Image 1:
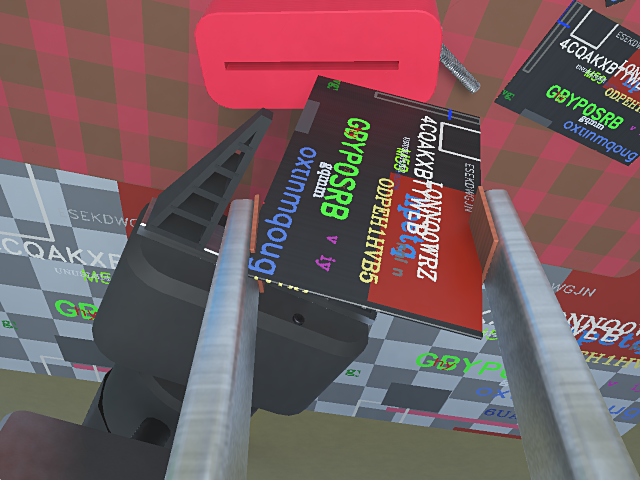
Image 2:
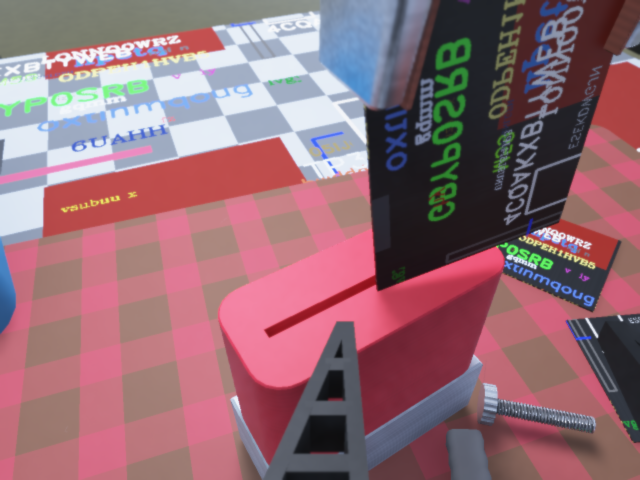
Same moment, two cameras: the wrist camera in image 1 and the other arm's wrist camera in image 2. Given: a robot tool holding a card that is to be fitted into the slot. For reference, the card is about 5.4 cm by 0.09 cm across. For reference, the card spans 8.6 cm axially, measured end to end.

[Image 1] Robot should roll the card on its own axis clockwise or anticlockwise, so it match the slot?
anticlockwise

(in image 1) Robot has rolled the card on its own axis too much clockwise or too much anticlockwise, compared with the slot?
clockwise

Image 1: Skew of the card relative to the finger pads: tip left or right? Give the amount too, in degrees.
Right, 12°

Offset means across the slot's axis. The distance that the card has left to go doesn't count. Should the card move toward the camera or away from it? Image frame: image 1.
toward

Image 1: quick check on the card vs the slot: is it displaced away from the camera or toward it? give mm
away from the camera, 7.6 mm

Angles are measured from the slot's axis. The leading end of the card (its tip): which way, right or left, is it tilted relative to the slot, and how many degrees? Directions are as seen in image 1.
Right, 8°

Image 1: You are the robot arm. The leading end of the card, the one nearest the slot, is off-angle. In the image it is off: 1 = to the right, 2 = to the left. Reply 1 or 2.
1

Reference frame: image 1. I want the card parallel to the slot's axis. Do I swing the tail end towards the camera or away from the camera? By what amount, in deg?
0°

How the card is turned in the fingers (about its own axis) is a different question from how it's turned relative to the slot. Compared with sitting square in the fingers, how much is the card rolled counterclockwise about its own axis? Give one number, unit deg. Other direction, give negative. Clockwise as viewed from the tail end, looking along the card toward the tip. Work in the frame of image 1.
-12
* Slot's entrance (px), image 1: [310, 65]
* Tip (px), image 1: [398, 96]
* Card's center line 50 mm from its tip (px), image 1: [378, 196]
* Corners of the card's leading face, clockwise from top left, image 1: [322, 75], [475, 115], [474, 117], [321, 78]
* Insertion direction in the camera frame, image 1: [0.07, -0.71, 0.70]
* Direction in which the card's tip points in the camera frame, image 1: [0.20, -0.70, 0.68]
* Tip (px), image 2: [470, 255]
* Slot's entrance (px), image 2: [362, 286]
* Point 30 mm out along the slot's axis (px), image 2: [368, 196]
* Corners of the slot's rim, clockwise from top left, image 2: [263, 329], [440, 242], [447, 249], [269, 338]
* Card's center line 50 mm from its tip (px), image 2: [494, 88]
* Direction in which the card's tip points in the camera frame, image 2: [0.12, 0.67, 0.73]
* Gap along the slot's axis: 3.6 mm
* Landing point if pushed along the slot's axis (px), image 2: [467, 264]
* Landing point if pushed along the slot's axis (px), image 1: [398, 91]

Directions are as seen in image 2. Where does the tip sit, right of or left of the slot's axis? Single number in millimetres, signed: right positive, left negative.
26.0

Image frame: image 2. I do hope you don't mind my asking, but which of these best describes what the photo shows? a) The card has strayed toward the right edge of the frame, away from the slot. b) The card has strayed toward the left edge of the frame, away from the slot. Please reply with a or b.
a

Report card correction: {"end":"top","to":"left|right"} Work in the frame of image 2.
{"end":"top","to":"right"}

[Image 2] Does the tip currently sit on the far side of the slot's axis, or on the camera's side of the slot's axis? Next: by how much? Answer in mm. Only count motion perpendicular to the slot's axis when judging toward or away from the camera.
Far side, 14.6 mm
